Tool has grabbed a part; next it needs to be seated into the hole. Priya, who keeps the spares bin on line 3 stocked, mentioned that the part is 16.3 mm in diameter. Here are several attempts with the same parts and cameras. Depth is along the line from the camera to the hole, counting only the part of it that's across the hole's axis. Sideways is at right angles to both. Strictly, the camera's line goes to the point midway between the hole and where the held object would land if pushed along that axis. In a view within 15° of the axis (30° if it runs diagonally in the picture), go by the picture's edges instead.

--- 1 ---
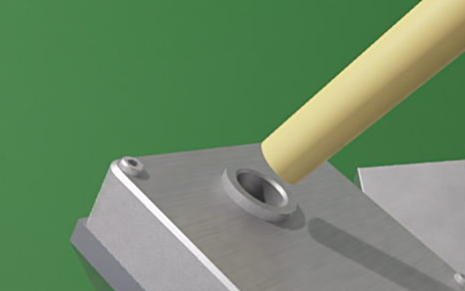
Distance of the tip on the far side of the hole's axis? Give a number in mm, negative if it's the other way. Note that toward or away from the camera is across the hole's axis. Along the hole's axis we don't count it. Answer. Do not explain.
-1.5
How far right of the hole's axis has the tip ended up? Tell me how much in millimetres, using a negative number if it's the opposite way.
0.8
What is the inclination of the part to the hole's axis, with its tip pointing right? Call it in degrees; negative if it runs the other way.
-17
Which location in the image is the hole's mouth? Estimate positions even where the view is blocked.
(262, 187)
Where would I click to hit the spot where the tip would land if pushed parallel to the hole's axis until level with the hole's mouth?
(263, 190)
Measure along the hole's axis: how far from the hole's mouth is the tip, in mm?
10.5 mm

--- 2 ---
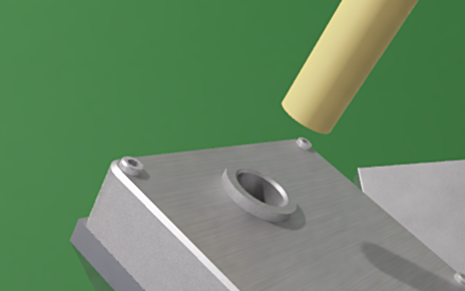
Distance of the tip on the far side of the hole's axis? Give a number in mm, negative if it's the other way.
0.0
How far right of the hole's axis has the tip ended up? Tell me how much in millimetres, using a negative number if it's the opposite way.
0.0
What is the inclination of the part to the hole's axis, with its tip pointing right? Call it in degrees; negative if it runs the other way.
0
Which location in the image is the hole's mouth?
(262, 187)
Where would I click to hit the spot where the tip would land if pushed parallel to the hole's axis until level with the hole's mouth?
(262, 187)
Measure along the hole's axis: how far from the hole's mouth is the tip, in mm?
25.6 mm

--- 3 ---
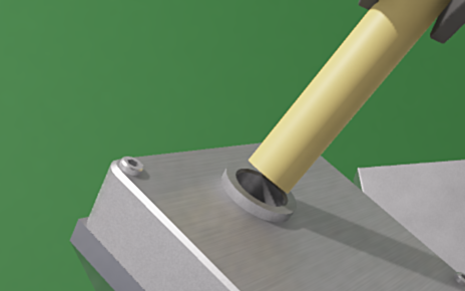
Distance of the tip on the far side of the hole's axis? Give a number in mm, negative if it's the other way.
1.9
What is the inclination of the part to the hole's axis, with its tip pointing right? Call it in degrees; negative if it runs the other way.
-8
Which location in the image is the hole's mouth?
(262, 187)
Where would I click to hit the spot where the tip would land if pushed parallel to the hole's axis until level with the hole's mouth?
(263, 184)
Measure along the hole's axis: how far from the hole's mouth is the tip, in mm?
3.2 mm

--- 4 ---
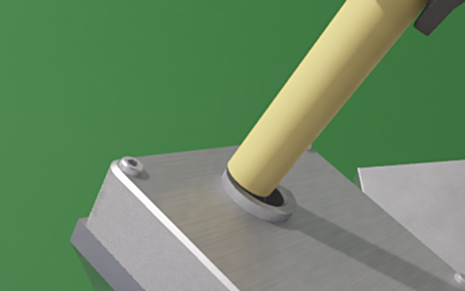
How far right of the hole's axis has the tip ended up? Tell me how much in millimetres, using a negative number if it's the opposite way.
-4.8
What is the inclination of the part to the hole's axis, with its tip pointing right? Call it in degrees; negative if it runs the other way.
-6
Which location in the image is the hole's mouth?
(262, 187)
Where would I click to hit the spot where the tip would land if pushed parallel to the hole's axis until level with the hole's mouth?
(248, 180)
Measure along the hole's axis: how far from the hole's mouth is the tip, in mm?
1.0 mm

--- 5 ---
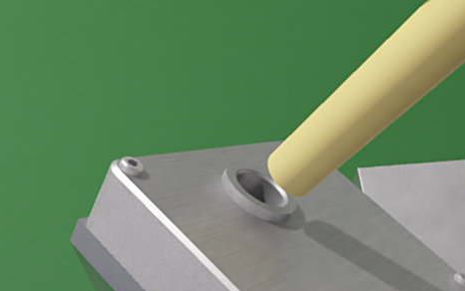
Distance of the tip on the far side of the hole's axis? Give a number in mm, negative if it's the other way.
-0.6
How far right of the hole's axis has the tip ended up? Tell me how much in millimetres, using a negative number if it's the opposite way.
4.9
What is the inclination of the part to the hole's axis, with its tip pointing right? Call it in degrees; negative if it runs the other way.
-12
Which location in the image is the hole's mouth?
(262, 187)
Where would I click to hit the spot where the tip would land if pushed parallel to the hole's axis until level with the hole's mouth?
(274, 196)
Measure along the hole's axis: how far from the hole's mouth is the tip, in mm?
8.6 mm

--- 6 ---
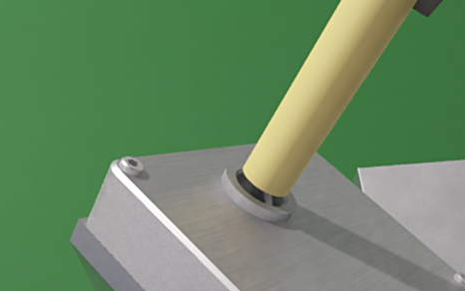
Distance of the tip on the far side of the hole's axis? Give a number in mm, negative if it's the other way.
-0.1
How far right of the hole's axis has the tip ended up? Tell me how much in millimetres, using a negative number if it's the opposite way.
-0.2
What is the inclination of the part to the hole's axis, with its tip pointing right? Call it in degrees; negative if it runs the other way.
0
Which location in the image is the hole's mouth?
(262, 187)
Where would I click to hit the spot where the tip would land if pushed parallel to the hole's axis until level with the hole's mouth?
(261, 187)
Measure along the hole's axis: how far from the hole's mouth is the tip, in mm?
2.8 mm

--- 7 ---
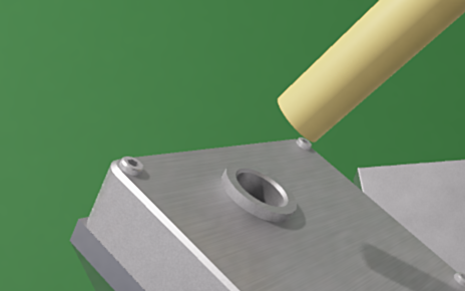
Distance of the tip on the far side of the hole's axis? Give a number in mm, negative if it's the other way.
-2.5
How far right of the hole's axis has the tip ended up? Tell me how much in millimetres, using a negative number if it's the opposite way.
-1.7
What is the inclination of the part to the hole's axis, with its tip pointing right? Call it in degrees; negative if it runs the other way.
-16
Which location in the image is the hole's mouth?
(262, 187)
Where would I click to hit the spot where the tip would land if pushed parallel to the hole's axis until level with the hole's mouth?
(255, 187)
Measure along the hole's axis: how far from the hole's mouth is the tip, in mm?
24.4 mm

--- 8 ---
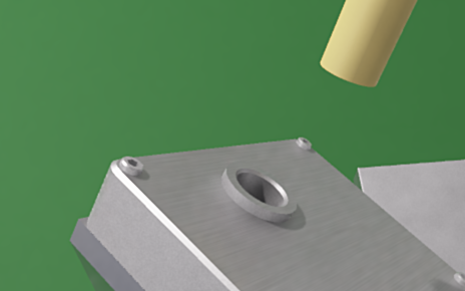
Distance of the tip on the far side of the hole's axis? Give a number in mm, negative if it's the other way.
-0.8
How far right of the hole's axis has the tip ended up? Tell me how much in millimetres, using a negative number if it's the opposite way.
3.4
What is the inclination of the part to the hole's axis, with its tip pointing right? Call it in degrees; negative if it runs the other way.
9
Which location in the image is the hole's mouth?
(262, 187)
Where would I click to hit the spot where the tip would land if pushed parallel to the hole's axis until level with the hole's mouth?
(270, 193)
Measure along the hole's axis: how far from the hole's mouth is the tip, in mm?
41.5 mm
